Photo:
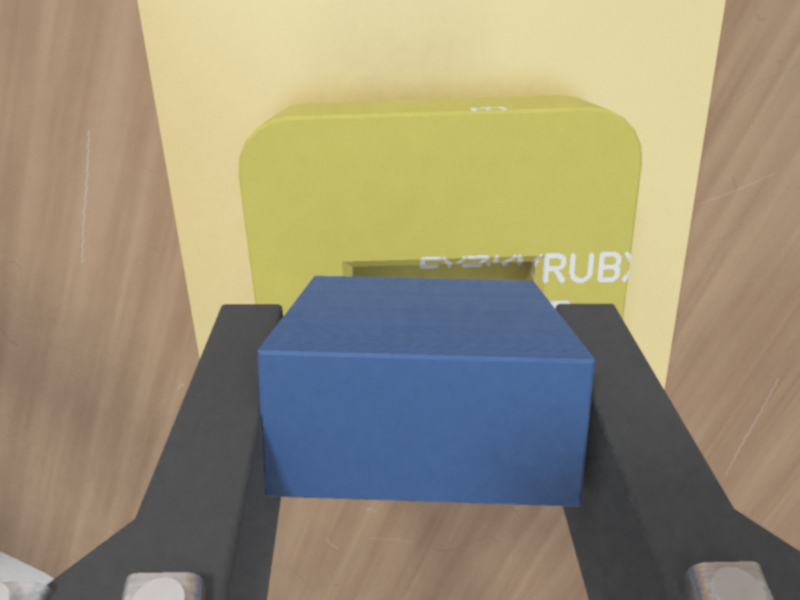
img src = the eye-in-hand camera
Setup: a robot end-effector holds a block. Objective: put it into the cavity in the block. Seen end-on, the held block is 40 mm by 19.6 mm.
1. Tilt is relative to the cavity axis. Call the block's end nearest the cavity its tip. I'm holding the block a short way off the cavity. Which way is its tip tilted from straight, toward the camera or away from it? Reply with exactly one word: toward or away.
away
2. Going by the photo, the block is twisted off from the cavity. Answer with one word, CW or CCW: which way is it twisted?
CW
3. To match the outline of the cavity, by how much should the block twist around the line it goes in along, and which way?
Anticlockwise, 3°.
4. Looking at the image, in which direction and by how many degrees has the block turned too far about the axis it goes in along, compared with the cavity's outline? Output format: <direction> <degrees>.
clockwise 3
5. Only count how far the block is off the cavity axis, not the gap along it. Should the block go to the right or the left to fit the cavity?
It should go to the right.
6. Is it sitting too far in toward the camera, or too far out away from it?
Too far in toward the camera
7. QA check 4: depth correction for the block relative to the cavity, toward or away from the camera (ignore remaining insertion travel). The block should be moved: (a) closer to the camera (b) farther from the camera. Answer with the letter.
b
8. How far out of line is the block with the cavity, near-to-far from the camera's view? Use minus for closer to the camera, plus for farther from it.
-8.1 mm
